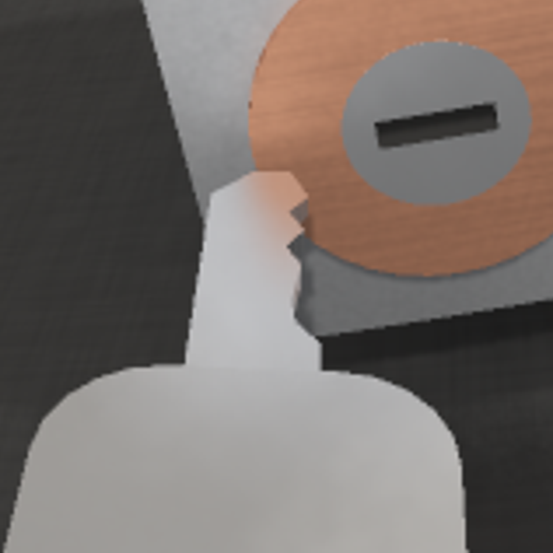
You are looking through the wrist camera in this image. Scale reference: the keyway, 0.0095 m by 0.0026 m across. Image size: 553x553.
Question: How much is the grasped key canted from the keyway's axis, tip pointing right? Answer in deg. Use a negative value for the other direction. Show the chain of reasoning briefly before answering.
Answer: Tip at [272, 181]
30 mm back along its center line: [242, 488]
If it were straight, that would be at [262, 458]
The difference has a component of 24.7 px left
At about 16.82 px/mm, that's 24.7 / 16.82 = 1.5 mm
Its back end leans asin(1.5 / 30) = 3° that way, so its tip points right
Final answer: 3
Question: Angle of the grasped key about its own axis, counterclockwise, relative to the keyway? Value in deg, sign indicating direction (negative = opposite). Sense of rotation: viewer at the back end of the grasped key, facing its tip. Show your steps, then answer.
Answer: Across its tip, its midline runs from [255, 180] to [290, 181]
Matched to the keyway, that would run from [256, 183] to [289, 179]
So it's rolled about 11° clockwise
Final answer: -11
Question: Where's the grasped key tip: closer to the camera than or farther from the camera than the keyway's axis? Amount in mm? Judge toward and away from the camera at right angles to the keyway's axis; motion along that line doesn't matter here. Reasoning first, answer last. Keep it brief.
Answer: Tip at [272, 181], keyway at [436, 126]
Gap along the axis ≈ 2.1 mm
Pushed straight in, it lands at [273, 166]
Its miss has a component of 29.6 px farther from the camera
Scale that way ≈ 10.82 px/mm
Offset = 29.6 / 10.82 = 2.7 mm
Final answer: 2.7 mm farther
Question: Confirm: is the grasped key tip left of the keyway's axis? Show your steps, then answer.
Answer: Tip at [272, 181], keyway at [436, 126]
Gap along the axis ≈ 2.1 mm
Pushed straight in, it lands at [273, 166]
Its miss has a component of 165.9 px left
Scale that way ≈ 12.74 px/mm
Offset = 165.9 / 12.74 = 13.0 mm
Final answer: yes
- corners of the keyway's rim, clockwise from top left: [374, 122], [494, 101], [498, 129], [379, 149]
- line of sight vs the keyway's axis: 31°
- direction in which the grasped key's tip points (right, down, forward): [0.04, -0.51, 0.86]
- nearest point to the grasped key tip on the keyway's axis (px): [439, 140]
